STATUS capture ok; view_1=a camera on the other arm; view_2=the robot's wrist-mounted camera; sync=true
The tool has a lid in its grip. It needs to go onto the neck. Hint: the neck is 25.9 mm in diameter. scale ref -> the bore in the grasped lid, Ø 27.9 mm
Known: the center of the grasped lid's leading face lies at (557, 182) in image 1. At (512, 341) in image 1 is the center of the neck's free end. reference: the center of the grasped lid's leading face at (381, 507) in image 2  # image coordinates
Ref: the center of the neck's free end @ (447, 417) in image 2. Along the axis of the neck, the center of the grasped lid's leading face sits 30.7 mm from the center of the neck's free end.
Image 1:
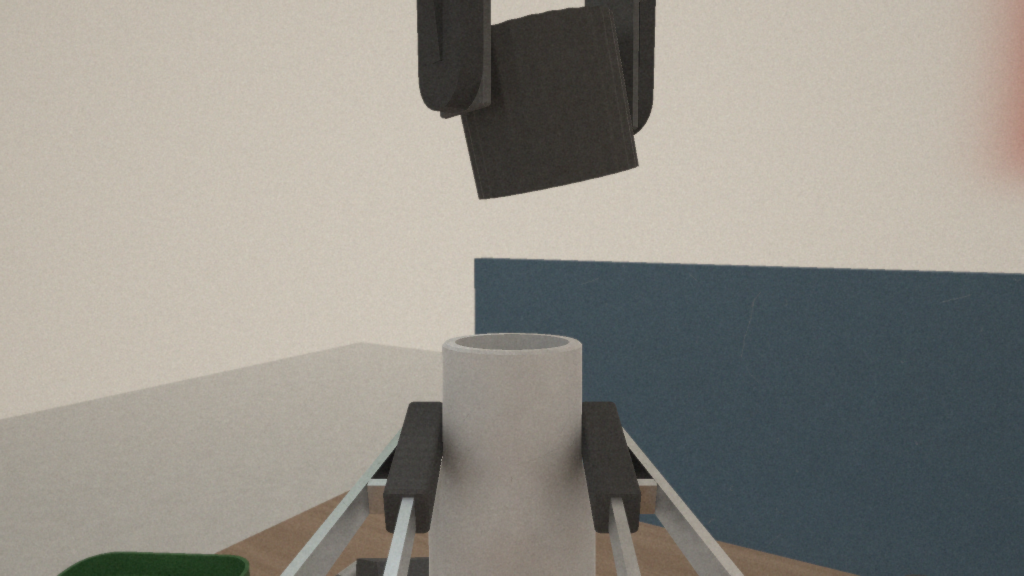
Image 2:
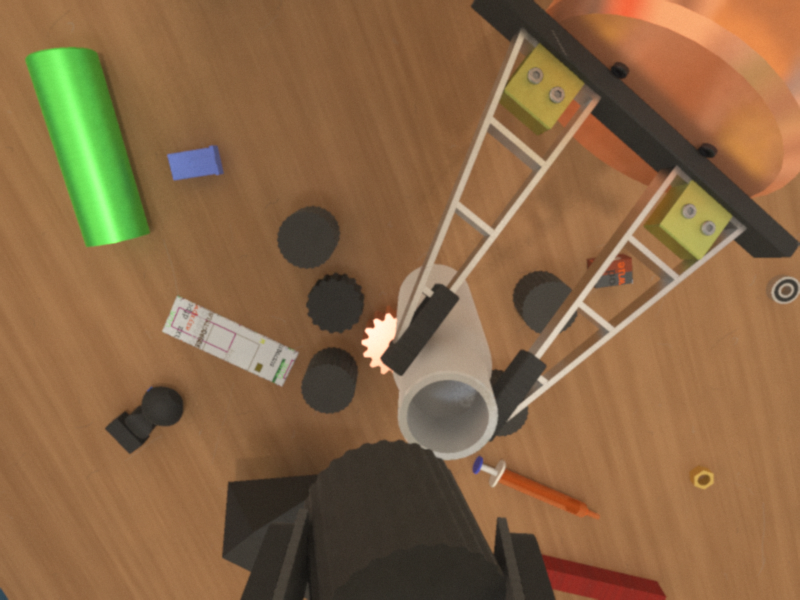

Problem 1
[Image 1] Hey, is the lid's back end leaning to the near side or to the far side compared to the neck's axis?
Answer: Near side

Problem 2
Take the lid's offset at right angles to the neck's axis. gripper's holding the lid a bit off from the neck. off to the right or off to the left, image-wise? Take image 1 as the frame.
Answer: to the right

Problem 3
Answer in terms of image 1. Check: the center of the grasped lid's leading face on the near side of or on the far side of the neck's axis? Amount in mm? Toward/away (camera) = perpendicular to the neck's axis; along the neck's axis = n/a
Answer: 13.4 mm to the far side

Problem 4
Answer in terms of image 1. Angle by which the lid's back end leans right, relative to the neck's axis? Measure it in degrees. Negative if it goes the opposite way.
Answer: -12

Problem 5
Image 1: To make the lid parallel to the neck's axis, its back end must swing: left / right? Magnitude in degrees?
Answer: 12 deg right
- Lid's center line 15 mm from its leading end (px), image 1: (543, 107)
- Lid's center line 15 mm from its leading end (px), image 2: (397, 560)
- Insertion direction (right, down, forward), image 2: [0.03, -0.29, 0.96]
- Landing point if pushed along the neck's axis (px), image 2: (388, 432)
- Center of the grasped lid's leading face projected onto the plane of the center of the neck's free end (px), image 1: (557, 332)

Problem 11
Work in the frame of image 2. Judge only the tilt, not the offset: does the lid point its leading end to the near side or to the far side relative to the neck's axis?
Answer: Near side

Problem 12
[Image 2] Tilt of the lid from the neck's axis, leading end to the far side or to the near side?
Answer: Near side
